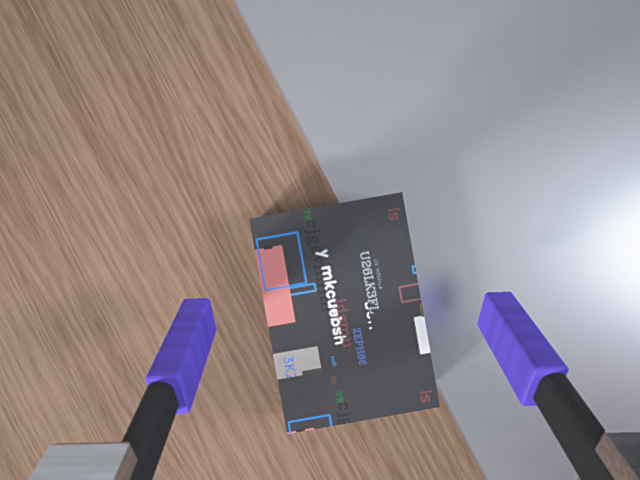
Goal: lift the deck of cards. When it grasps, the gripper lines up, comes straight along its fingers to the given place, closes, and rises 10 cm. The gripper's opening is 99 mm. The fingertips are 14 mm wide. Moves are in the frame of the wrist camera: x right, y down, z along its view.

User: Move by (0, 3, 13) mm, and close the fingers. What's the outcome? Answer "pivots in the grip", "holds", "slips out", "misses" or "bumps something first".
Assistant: holds
